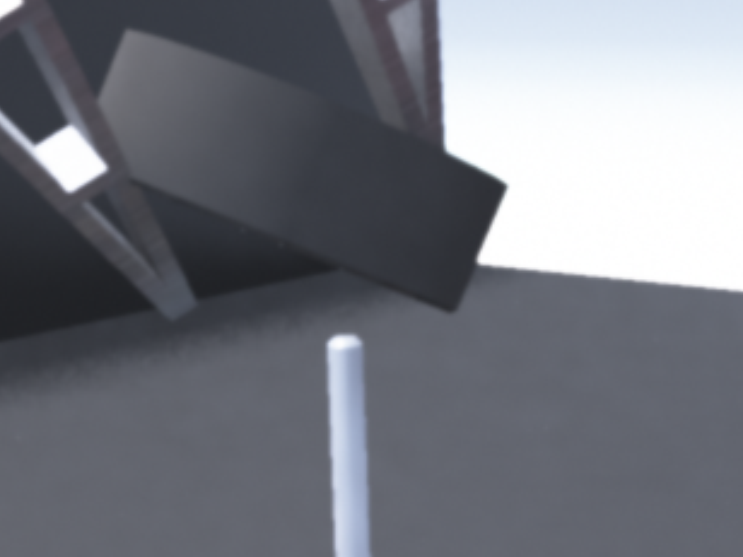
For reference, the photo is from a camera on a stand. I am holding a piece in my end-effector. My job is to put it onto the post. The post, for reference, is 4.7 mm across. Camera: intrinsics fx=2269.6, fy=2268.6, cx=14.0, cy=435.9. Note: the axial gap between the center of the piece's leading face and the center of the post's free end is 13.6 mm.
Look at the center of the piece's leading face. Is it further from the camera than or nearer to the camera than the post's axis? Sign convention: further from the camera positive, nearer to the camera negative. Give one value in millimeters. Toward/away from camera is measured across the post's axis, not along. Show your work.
Leading end at [263, 237], post at [344, 337]
Gap along the axis ≈ 13.6 mm
Pushed straight on, it lands at [267, 332]
Its miss has a component of 9.3 px further from the camera
Scale that way ≈ 1.27 px/mm
Offset = 9.3 / 1.27 = 7.3 mm
Answer: 7.3
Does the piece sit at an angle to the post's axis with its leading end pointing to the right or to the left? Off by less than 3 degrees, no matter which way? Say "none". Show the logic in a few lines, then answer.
Leading end at [263, 237]
10 mm back along its center line: [290, 172]
If it were straight, that would be at [259, 167]
The difference has a component of 30.2 px to the right
At about 7.13 px/mm, that's 30.2 / 7.13 = 4.2 mm
Its rear end leans asin(4.2 / 10) = 25° that way, so its leading end points to the left
Answer: Left
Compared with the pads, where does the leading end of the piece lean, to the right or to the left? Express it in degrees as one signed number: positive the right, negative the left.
-53
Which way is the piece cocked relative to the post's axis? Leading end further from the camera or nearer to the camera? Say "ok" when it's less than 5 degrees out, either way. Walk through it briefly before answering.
If it were straight, the piece would be seen about 82° from end-on
It's seen about 90° from end-on
Its rear end leans 90 - 82 = 8° further from the camera, so its leading end points nearer to the camera
Answer: Nearer
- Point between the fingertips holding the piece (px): [294, 219]
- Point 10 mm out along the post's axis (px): [342, 266]
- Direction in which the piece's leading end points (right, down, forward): [-0.37, 0.92, 0.12]
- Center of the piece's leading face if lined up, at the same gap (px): [341, 241]
